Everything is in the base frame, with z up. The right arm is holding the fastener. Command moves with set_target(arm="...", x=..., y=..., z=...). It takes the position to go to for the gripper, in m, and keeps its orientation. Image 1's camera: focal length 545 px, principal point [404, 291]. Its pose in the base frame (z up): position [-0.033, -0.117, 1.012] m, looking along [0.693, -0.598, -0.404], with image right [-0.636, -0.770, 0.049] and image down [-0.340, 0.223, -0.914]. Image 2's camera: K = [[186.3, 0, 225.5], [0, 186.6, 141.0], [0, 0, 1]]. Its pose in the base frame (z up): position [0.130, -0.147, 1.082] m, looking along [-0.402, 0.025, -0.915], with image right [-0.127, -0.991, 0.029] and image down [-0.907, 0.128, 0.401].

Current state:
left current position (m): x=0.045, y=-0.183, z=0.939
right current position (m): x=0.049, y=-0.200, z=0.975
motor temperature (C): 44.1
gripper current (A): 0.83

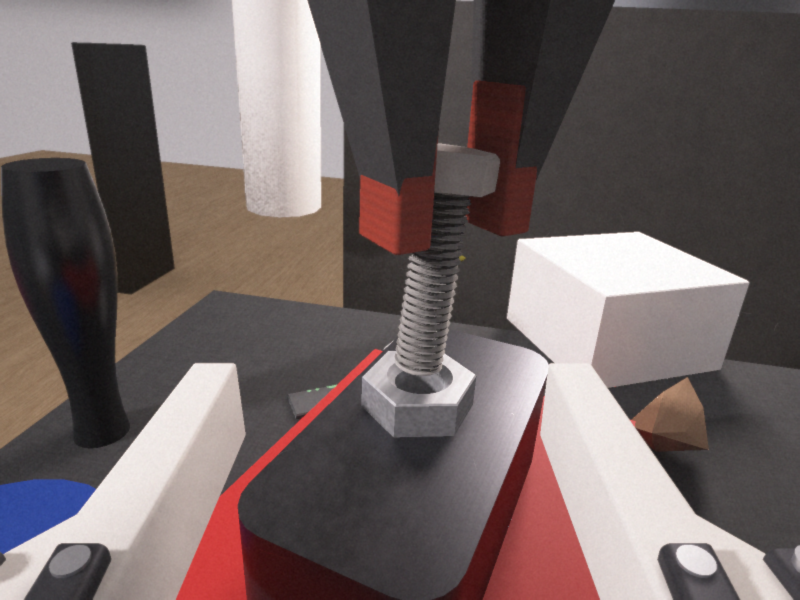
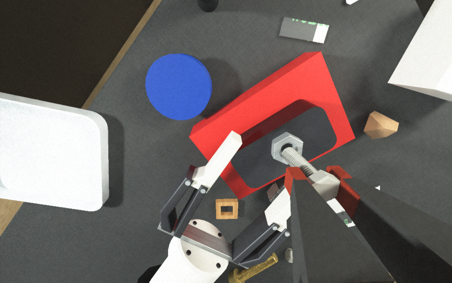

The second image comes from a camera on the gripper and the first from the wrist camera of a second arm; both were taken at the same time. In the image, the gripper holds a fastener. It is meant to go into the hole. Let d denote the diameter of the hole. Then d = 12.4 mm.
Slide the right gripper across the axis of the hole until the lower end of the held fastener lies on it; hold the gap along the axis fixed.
set_target(arm="right", x=0.049, y=-0.201, z=0.975)

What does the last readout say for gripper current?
0.83 A

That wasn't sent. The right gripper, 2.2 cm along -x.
set_target(arm="right", x=0.027, y=-0.200, z=0.975)
